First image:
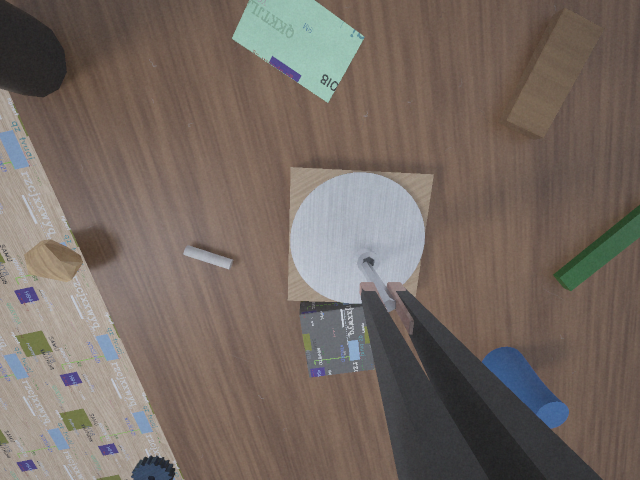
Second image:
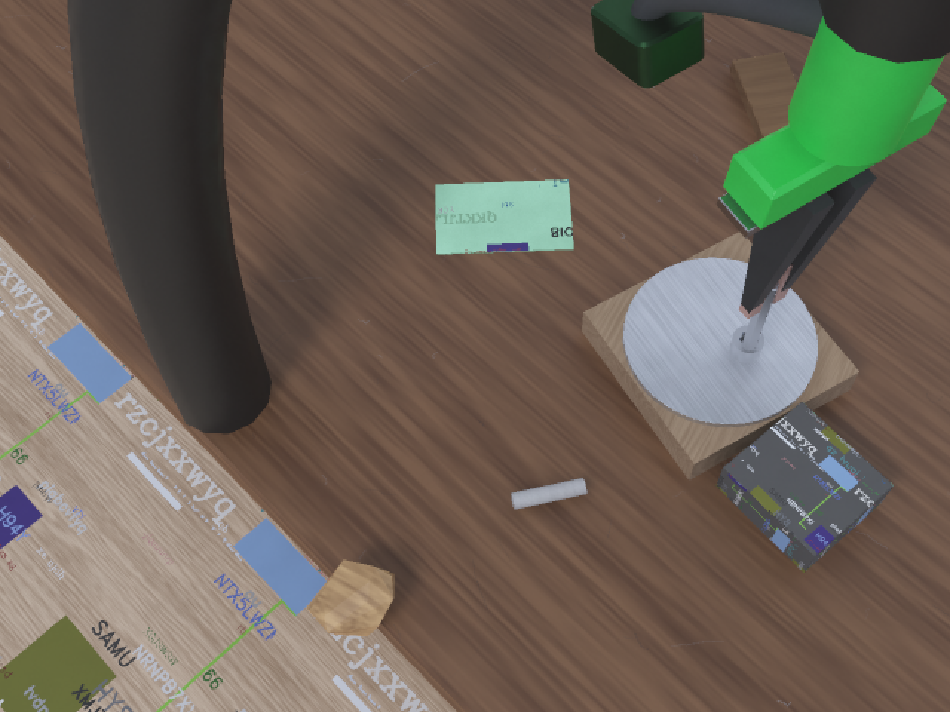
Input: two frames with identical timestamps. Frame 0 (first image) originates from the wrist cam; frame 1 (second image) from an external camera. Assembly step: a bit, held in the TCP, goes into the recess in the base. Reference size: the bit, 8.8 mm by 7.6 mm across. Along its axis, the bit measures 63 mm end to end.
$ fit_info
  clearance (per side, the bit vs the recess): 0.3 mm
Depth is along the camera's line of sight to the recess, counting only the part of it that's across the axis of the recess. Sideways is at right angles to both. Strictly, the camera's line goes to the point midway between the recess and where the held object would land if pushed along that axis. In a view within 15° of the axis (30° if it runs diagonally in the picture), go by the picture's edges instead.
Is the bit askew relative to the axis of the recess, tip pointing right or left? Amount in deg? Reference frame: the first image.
0 deg
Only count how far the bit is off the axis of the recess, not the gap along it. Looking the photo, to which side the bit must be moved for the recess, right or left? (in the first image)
Right
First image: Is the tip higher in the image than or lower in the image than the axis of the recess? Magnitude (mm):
Lower, 3.1 mm
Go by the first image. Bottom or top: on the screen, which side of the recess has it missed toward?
bottom
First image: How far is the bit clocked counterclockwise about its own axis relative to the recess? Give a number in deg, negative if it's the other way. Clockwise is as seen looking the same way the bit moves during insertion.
3
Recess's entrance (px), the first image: x=368, y=262
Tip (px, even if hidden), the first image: x=365, y=266
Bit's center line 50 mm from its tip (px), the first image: x=383, y=295
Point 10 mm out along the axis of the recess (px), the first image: x=371, y=267
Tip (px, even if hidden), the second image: x=749, y=344
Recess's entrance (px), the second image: x=748, y=339
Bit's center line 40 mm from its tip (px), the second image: x=762, y=307
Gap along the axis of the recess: 0.1 mm
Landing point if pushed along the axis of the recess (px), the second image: x=749, y=345
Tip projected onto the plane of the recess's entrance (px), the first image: x=365, y=266
